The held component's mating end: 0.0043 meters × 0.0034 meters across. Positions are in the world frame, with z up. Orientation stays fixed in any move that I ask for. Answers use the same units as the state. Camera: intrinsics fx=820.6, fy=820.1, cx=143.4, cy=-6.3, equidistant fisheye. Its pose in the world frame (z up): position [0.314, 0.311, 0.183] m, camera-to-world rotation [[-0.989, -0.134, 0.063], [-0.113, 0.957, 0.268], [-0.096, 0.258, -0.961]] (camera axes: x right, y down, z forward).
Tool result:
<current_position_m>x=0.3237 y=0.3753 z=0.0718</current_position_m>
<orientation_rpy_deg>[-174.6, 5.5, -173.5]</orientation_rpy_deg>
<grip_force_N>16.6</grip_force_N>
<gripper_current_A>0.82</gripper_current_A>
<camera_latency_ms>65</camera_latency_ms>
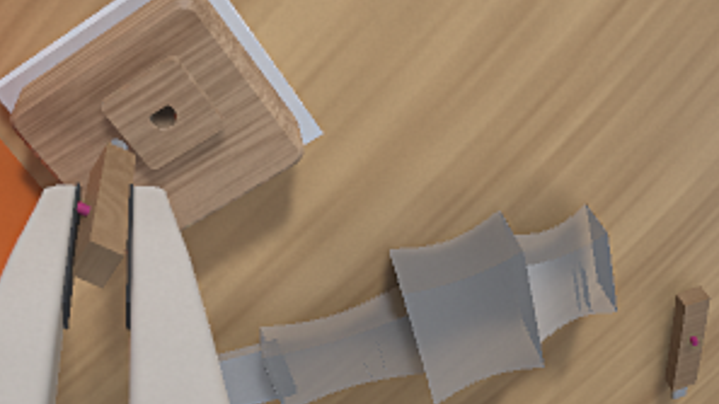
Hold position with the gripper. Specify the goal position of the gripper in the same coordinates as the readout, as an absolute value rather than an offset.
x=0.3237 y=0.3753 z=0.0718

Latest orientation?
[-174.6, 5.5, -173.5]

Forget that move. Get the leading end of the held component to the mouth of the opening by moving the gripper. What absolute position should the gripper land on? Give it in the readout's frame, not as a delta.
x=0.3164 y=0.3684 z=0.0708
